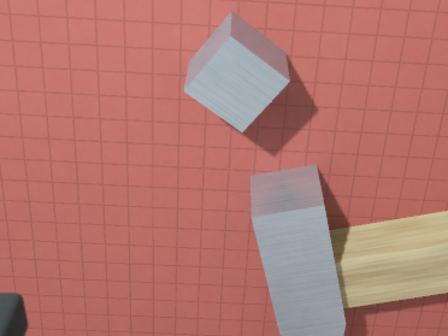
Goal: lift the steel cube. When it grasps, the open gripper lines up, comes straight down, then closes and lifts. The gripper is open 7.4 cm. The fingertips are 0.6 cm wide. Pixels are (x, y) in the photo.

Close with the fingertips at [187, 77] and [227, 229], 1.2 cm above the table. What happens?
A finger hits the steel cube on the way in.
